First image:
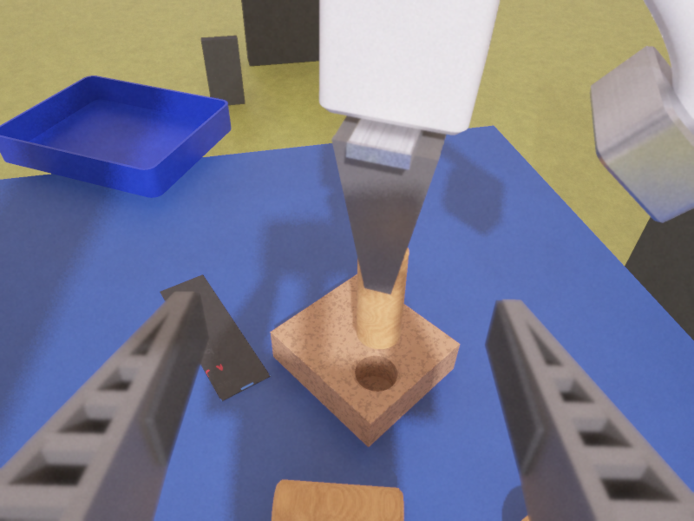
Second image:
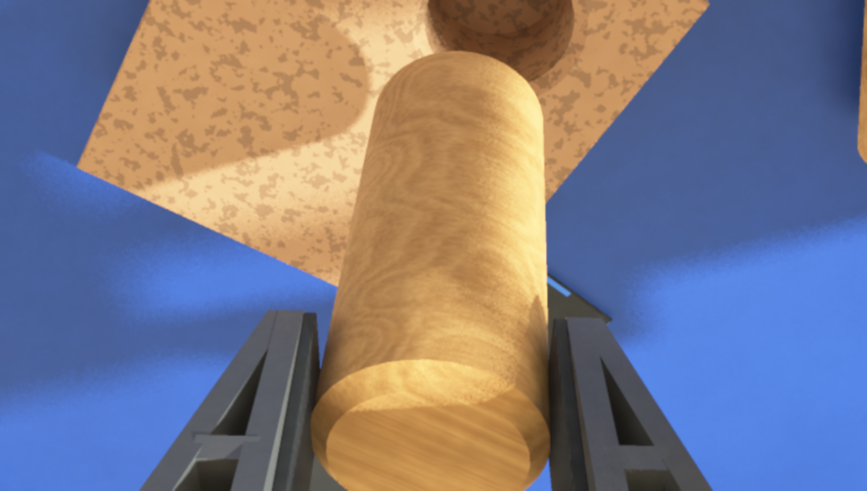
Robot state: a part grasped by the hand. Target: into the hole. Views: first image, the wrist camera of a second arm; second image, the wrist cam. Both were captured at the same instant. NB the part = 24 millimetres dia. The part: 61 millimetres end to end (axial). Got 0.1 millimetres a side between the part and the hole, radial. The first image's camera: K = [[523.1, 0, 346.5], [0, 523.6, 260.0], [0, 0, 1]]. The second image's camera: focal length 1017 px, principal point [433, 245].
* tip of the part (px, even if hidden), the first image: [378, 334]
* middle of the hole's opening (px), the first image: [376, 370]
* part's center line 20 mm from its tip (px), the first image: [379, 308]
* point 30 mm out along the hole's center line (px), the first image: [379, 336]
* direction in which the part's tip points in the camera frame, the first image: [0.00, 0.76, 0.65]
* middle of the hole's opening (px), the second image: [499, 28]
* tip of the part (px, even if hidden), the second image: [458, 118]
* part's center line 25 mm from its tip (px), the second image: [448, 229]
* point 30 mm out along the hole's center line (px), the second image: [501, 128]
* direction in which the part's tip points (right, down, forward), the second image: [0.07, -0.64, 0.76]
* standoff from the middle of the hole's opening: 24 mm
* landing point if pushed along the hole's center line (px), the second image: [462, 38]
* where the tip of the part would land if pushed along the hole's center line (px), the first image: [375, 361]
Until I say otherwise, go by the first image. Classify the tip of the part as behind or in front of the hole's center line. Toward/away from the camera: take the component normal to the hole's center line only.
behind
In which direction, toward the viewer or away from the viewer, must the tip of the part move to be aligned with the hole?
toward
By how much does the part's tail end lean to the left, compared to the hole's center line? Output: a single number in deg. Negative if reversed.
1
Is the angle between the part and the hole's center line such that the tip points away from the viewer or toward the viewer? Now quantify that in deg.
2 degrees toward
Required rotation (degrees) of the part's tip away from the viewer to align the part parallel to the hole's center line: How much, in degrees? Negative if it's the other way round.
2
